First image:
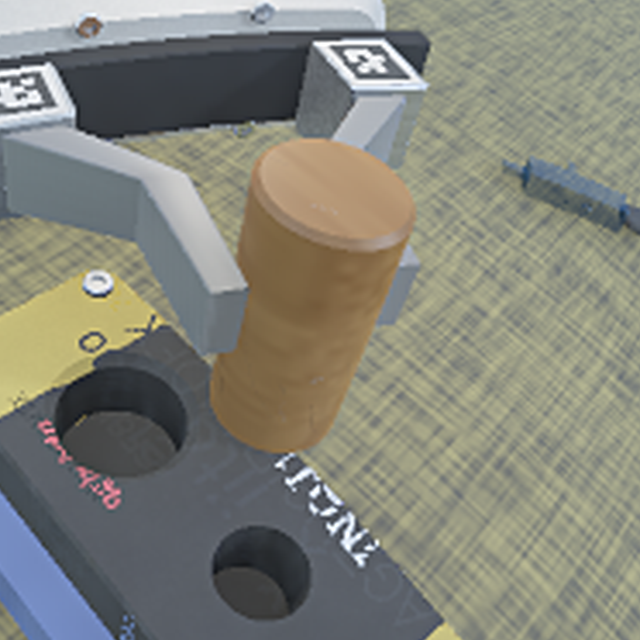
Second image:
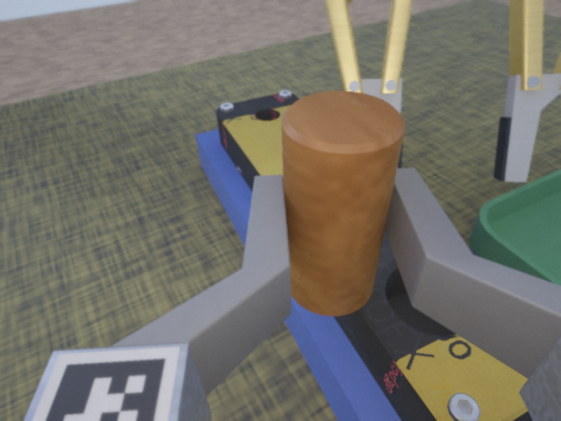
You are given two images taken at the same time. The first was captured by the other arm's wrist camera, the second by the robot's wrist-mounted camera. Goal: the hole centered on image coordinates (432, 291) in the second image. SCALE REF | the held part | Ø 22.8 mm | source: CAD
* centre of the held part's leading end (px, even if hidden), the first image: (272, 401)
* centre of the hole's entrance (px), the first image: (121, 413)
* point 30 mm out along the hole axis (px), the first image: (131, 293)
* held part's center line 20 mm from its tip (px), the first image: (296, 325)
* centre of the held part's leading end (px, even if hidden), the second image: (329, 281)
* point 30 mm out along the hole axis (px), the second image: (463, 202)
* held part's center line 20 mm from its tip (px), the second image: (333, 226)
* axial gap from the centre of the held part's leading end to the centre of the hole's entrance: 1 mm
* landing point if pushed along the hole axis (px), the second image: (328, 283)
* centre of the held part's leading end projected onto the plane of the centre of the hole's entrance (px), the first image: (271, 405)
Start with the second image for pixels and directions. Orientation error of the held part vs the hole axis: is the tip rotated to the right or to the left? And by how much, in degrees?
0°
